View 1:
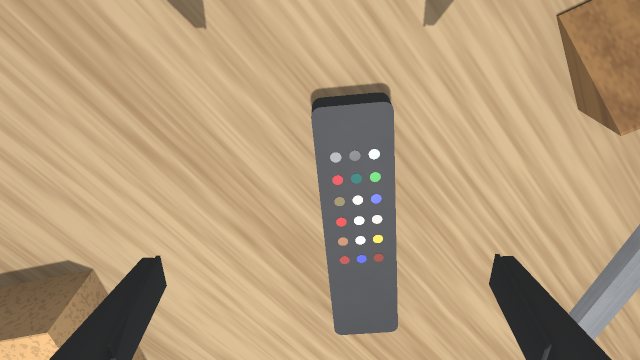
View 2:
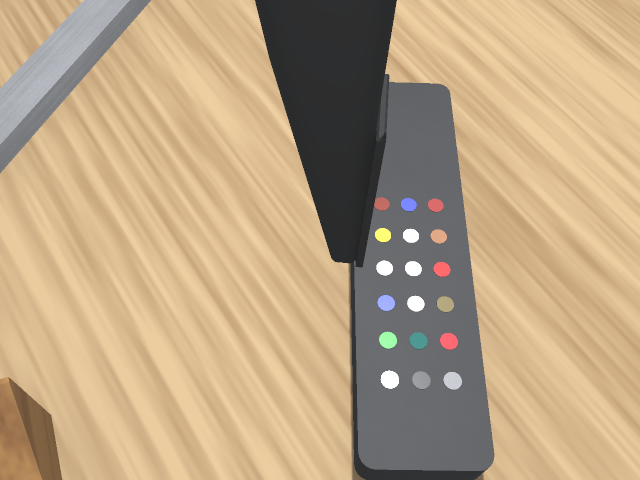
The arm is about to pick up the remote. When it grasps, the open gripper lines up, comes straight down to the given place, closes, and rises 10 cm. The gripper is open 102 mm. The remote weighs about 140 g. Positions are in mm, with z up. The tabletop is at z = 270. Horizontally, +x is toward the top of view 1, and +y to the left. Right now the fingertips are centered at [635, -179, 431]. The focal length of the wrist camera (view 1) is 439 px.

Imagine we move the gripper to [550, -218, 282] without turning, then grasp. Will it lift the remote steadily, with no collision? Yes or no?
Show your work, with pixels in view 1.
Open fingertips: [307, 230] and [453, 229]
Their height above the table: 12 mm
Way in: clear.
The fingers overlap it by 8 mm from their tips.
Width at the pads: 49 mm
Once gripped, the pads press on it head-on.
Weight: about 140 g
Center of mass: [359, 227], 1 mm horizontally from the middle of where it's gripped
The pads can hold that.
Answer: Yes
